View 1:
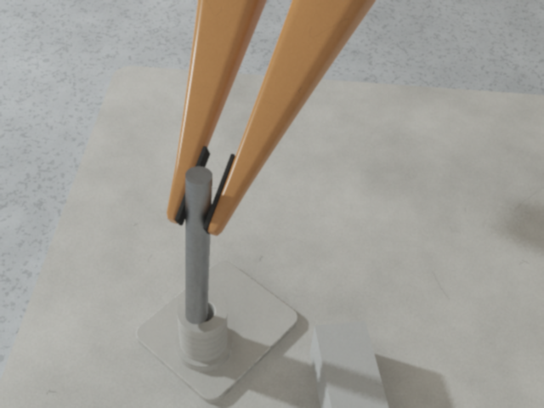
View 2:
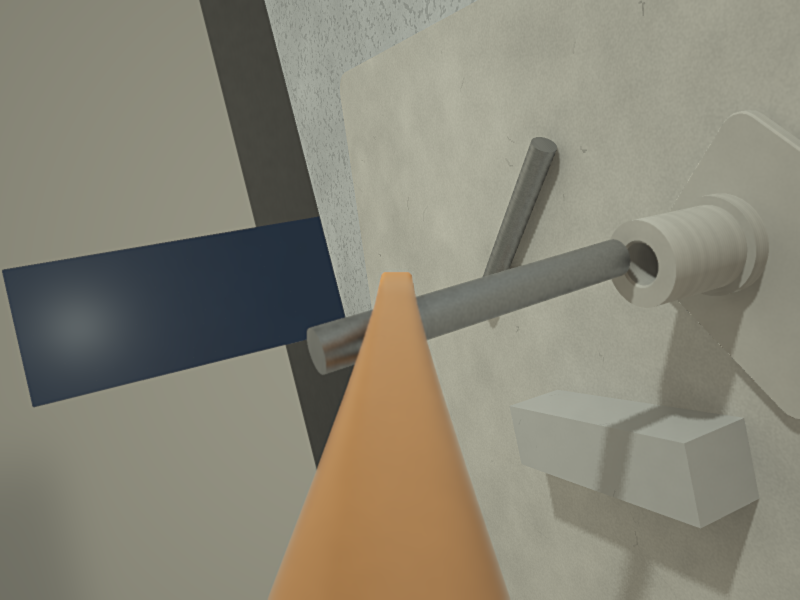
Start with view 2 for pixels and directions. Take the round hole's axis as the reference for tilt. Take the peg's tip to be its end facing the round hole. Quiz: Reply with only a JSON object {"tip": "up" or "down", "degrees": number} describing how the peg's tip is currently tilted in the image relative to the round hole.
{"tip": "up", "degrees": 3}
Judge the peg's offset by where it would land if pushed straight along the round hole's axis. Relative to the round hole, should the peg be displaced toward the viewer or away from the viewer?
Toward the viewer
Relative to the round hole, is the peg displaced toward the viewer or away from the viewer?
Away from the viewer
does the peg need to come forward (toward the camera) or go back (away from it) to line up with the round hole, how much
forward, 3 mm
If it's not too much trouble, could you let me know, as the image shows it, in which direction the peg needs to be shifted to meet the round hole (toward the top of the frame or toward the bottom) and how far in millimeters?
Toward the bottom of the frame, 3 mm
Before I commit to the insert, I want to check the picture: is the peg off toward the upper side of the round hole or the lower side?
It's off toward the upper side in the picture.
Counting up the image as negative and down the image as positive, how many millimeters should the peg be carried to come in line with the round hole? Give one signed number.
+3 mm
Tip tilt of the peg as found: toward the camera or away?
As found, the tip is tilted 2° away from the camera.
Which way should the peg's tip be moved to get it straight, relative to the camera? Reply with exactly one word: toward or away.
toward
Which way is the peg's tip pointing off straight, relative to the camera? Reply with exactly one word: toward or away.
away
